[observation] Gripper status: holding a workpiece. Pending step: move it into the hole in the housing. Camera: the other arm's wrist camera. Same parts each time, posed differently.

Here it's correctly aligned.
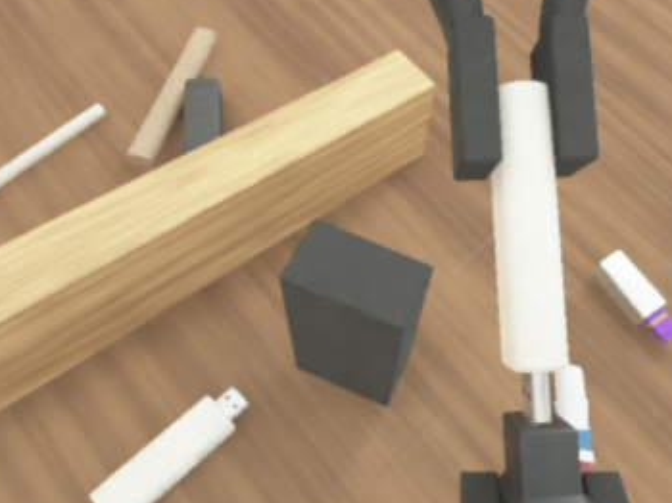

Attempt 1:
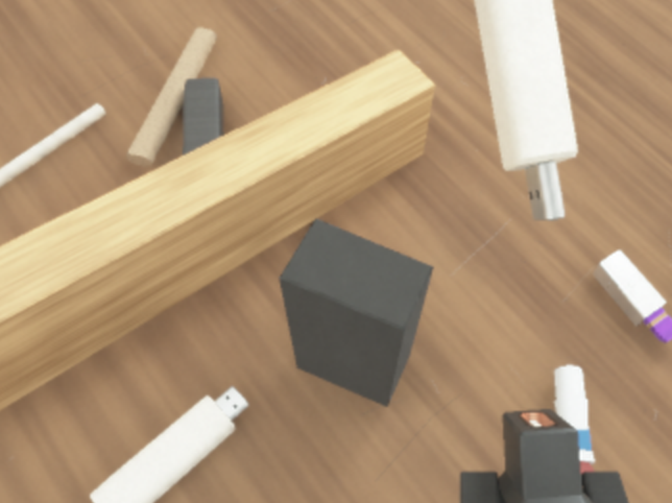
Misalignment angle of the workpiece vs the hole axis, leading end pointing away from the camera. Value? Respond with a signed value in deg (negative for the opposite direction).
8
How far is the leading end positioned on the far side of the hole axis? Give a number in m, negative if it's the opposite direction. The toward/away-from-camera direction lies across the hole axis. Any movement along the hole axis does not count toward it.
-0.011
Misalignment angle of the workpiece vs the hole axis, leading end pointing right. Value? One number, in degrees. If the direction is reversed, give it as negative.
6
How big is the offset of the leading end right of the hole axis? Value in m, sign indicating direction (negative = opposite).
0.003
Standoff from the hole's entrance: 0.026 m

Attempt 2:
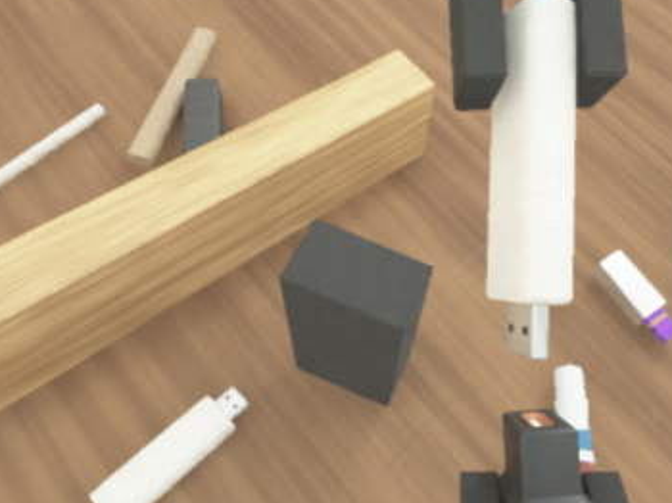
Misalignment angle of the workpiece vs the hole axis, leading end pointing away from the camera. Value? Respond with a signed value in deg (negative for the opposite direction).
1
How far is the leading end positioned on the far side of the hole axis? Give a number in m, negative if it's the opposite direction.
-0.006
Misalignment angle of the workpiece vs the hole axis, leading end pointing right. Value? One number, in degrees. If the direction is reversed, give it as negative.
-5
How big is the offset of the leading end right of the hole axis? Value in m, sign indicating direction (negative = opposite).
-0.001
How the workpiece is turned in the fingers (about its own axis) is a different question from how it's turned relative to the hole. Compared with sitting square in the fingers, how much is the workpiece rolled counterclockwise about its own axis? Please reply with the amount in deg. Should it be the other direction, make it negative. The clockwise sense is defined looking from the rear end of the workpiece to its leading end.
18
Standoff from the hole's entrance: 0.009 m

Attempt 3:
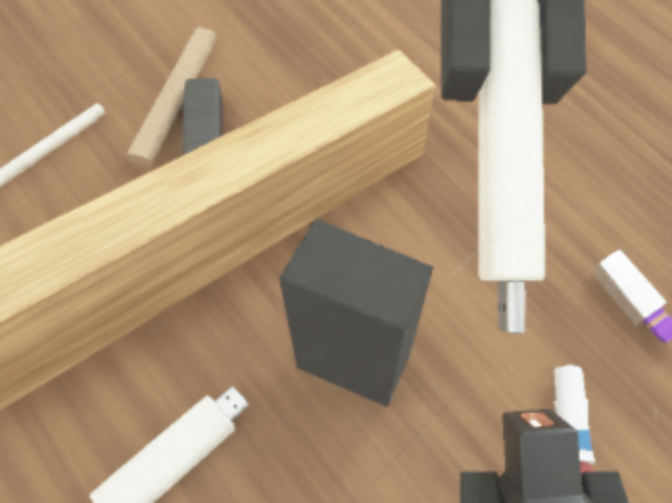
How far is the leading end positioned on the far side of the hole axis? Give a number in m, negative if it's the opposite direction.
-0.001
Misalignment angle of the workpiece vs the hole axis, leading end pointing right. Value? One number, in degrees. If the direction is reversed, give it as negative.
-3
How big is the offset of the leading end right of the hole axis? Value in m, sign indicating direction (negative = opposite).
-0.003
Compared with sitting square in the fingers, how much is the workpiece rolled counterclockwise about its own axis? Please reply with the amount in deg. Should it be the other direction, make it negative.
0
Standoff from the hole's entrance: 0.012 m

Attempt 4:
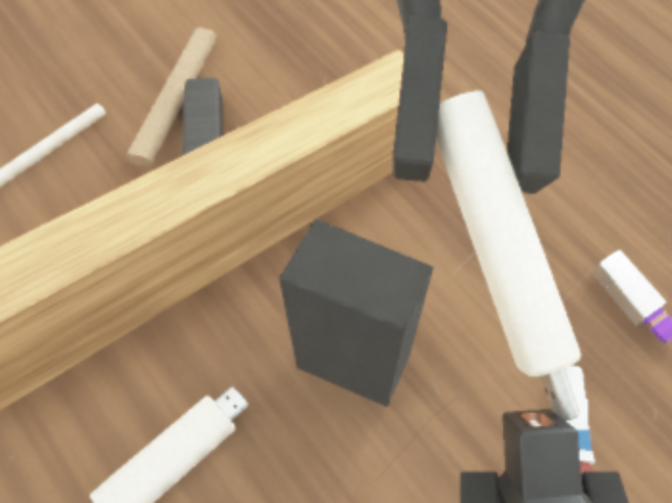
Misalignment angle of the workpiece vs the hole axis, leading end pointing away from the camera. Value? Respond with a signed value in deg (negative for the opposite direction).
3
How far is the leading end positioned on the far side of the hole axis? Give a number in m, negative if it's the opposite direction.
0.001
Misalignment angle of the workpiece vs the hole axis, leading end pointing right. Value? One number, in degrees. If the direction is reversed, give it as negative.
16
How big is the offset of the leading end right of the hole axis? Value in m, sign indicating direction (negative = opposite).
0.004
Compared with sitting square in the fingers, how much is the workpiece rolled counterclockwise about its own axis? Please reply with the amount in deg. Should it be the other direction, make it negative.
0
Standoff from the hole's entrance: 0.000 m

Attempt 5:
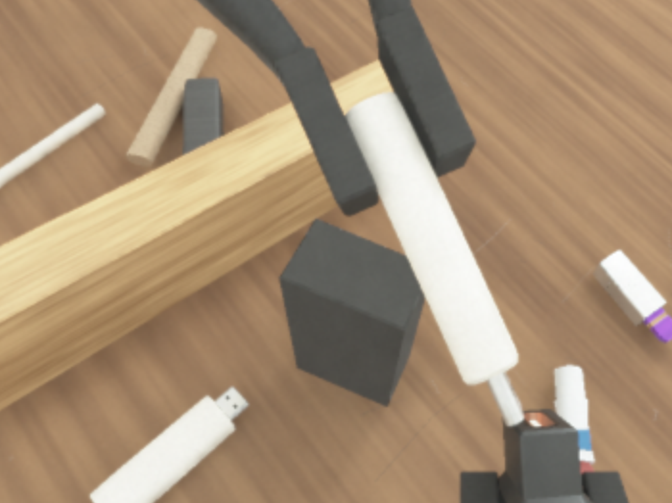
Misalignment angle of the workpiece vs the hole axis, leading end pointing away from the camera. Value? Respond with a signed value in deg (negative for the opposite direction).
4
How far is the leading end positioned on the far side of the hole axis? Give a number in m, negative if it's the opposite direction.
-0.003
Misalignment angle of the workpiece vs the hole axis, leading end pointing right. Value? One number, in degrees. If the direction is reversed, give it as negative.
22
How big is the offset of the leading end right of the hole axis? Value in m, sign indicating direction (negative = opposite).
-0.003
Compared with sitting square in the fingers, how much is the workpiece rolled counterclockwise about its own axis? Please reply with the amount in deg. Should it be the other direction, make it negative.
-9
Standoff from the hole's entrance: 0.001 m

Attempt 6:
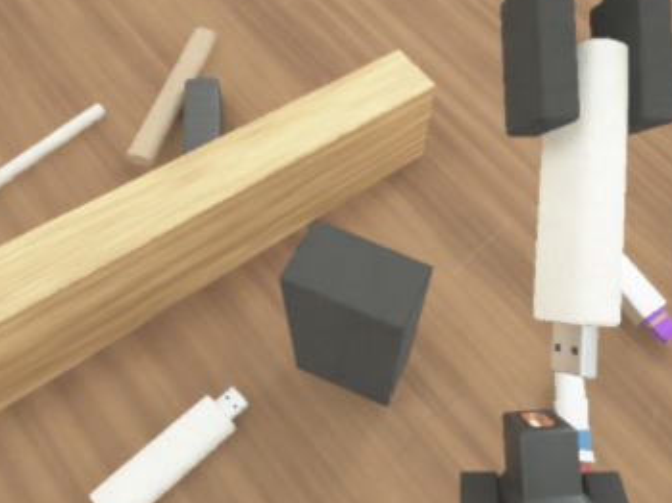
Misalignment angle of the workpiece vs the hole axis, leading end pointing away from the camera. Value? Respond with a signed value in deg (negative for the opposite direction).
-2
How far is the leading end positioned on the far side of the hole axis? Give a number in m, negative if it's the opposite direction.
0.000
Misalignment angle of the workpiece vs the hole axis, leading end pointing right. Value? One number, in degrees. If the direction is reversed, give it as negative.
-7
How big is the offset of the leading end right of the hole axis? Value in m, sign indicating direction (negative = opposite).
0.005
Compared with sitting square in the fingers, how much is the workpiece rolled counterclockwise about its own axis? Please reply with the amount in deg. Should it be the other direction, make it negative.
12
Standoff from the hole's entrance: 0.006 m

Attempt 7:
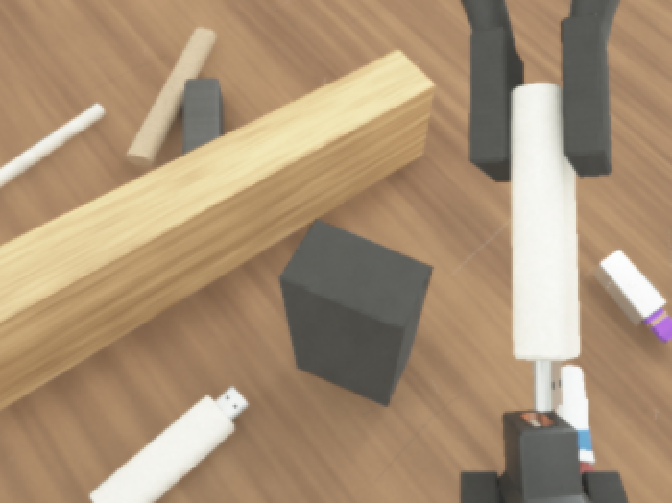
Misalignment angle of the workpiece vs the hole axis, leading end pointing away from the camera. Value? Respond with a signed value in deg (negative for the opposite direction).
-3
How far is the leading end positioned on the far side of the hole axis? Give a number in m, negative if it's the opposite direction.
0.002
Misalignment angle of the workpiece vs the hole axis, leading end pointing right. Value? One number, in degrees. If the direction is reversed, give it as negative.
-3
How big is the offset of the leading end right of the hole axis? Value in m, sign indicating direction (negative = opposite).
0.002
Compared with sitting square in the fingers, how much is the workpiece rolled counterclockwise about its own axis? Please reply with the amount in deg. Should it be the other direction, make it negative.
-5
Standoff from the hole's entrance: 0.001 m
